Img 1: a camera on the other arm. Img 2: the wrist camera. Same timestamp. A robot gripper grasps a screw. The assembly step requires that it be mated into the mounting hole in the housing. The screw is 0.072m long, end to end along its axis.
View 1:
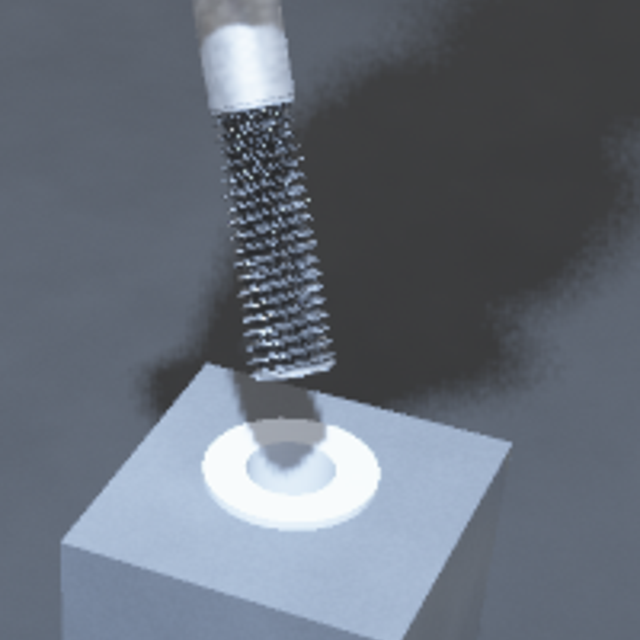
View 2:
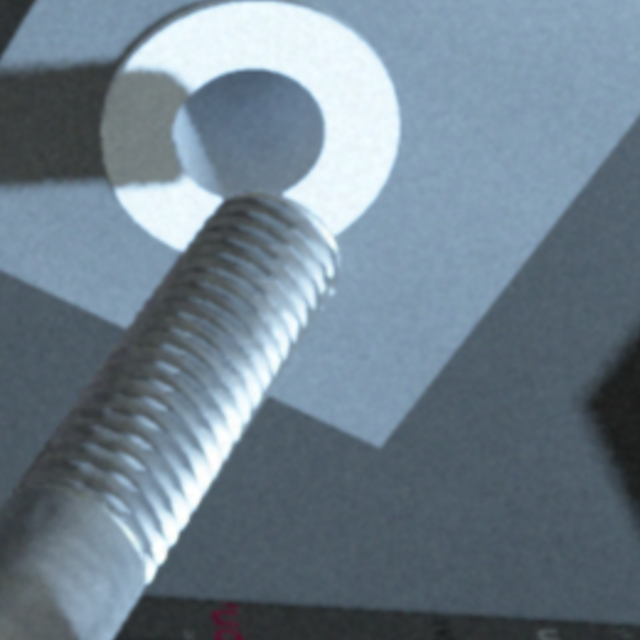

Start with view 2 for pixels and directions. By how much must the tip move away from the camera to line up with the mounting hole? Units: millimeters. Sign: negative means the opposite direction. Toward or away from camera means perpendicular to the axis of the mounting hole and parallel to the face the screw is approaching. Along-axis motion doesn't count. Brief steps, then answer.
View 2: tip at (275, 245), mounting hole at (249, 135)
View 1: tip at (293, 372), mounting hole at (290, 468)
Let g be the gap along the axis, d the offset away from view 2's camera, and s the offset to the right in view 2
s ≈ 0.6 mm
In view 2 it looks 9.2 mm out along the axis: 0.48 g + 0.88 d = 9.2
In view 1 it looks 13.5 mm out along the axis: 0.81 g - 0.21 d - 0.55 s = 13.5
Solving: g = 17.3 mm, d = 1.0 mm
=> -1.0
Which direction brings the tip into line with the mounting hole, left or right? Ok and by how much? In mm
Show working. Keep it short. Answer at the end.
Tip at (275, 245), mounting hole at (249, 135)
Gap along the axis ≈ 17.4 mm
Pushed straight in, it lands at (257, 144)
Its miss has a component of 6.6 px right
Scale that way ≈ 11.52 px/mm
Offset = 6.6 / 11.52 = 0.6 mm
=> Left, 0.6 mm
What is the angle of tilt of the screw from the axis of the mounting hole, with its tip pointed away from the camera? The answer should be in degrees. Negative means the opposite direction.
-4
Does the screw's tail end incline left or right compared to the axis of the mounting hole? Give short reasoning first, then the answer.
Tip at (275, 245)
30 mm back along its center line: (115, 482)
If it were straight, that would be at (314, 461)
The difference has a component of 201.7 px left
At about 13.97 px/mm, that's 201.7 / 13.97 = 14.4 mm
Its tail end leans asin(14.4 / 30) = 29° that way, so its tip points right
=> Left
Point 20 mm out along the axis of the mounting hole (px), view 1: (300, 353)
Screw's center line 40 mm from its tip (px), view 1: (248, 82)
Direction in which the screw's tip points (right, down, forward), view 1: [0.19, 0.95, 0.24]
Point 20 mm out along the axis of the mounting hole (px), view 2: (269, 252)
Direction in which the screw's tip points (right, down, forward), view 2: [0.51, -0.58, 0.64]
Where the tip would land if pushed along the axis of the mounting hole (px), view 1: (285, 471)
